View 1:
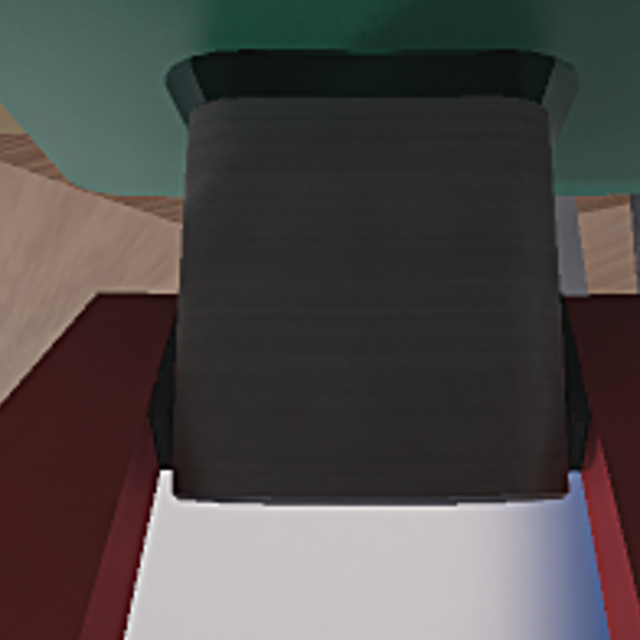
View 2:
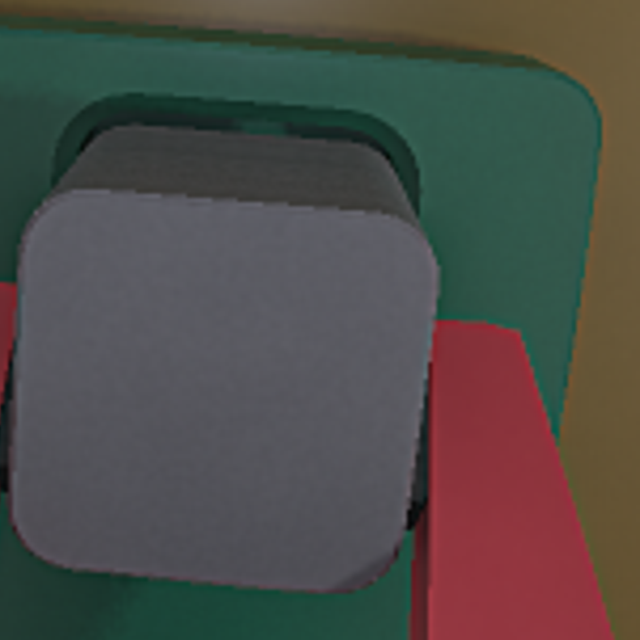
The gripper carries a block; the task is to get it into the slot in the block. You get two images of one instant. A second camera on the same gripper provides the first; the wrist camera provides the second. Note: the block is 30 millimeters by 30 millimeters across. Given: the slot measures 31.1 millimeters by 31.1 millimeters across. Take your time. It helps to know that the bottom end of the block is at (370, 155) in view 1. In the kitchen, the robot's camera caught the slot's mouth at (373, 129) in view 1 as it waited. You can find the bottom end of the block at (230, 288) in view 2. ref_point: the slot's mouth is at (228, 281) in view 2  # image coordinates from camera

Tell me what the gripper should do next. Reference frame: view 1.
It's lined up and straight, so guide it straight in.
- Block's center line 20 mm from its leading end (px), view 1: (371, 372)
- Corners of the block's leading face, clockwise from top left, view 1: (186, 95), (550, 92), (512, 198), (235, 200)
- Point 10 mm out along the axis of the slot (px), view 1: (373, 233)
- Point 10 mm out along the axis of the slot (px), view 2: (224, 310)
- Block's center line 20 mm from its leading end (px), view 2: (222, 354)
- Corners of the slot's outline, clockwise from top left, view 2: (76, 109), (405, 135), (370, 444), (58, 416)
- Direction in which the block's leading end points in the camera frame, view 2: [0.15, -0.19, 0.97]
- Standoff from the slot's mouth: 0.003 m
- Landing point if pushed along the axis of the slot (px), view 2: (230, 281)
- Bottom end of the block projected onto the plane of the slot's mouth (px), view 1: (371, 129)
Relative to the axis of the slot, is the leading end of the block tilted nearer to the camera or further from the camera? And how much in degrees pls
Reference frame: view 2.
0 deg
